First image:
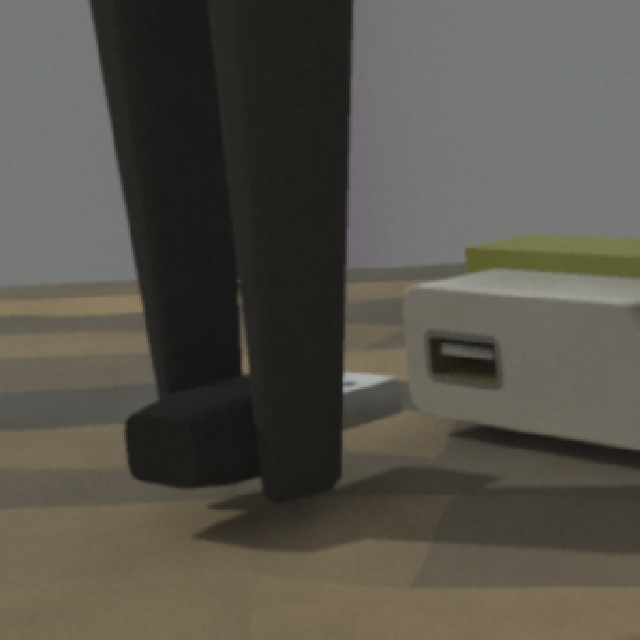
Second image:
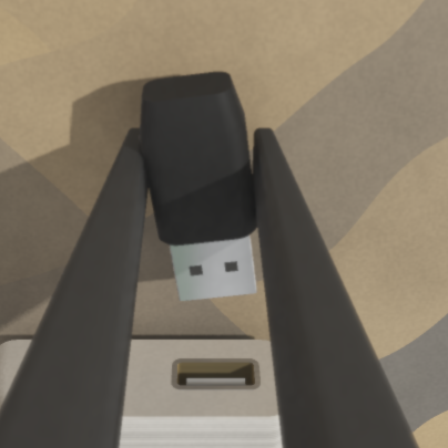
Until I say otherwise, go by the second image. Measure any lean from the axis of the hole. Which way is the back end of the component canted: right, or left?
It's canted left.

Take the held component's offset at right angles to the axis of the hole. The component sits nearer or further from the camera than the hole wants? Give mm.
Further, 1.1 mm.

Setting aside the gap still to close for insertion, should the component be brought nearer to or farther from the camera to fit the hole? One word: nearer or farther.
nearer
